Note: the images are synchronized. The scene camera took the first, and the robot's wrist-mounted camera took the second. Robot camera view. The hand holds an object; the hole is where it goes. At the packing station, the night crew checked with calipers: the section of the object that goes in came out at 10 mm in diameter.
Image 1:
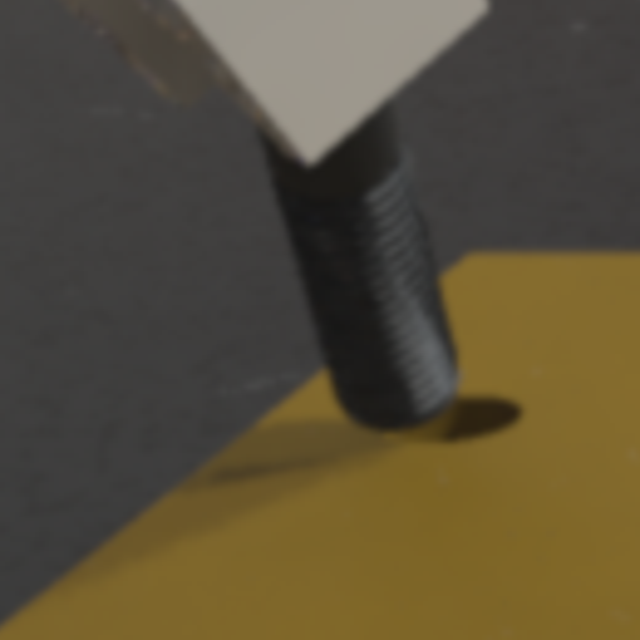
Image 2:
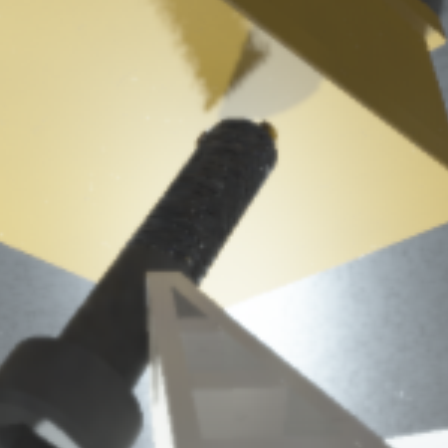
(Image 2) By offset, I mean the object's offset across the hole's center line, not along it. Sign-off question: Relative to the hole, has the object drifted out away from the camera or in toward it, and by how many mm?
In toward the camera, 4.0 mm
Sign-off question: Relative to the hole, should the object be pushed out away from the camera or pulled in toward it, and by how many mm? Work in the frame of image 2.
Out away from the camera, 4.0 mm
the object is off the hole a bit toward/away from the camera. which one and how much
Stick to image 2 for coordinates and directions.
toward, 4.0 mm
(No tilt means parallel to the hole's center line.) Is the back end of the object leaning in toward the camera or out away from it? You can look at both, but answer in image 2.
toward
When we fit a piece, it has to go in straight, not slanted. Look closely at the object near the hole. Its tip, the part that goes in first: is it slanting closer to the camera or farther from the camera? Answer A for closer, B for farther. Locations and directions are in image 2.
B
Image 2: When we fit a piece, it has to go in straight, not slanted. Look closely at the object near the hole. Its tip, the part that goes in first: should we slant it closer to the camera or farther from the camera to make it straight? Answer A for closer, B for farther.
A
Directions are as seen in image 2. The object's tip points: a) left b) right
b
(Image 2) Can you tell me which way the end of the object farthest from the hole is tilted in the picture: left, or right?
Left
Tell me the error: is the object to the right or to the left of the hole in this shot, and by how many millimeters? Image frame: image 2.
To the right, 0.7 millimeters
